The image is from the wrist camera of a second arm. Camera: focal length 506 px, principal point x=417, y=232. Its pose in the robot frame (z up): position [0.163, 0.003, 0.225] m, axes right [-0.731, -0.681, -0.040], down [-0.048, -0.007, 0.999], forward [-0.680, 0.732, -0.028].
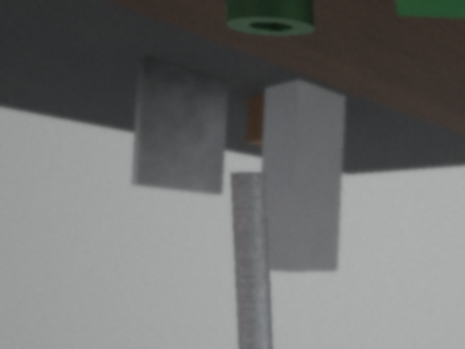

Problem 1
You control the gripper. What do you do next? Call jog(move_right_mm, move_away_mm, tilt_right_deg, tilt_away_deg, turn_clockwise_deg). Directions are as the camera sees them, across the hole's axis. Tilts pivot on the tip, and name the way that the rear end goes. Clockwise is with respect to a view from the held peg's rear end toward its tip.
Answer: jog(4.2, -0.1, 1, 6, 0)
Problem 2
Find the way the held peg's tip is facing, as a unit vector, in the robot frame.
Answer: [0.11, -0.04, -0.99]
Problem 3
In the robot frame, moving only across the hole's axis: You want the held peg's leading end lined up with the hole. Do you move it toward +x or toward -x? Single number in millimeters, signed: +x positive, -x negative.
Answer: -3.7
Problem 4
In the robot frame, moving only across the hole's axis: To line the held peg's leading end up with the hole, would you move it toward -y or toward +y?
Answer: -y
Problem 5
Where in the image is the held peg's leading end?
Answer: x=248, y=172
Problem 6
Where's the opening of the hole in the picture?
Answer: x=271, y=27
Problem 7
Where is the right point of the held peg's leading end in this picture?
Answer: x=266, y=172
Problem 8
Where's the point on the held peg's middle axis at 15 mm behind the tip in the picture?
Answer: x=252, y=275
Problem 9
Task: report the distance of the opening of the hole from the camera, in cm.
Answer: 7.9 cm
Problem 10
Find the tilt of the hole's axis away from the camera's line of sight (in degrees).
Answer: 78.9°
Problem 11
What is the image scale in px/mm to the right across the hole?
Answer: 7.5
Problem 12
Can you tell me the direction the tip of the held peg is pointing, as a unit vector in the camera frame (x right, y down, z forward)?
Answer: [-0.02, -1.00, -0.08]
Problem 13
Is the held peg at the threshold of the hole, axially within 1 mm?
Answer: No
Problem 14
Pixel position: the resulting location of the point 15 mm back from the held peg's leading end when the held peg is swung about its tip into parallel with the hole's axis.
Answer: x=254, y=273
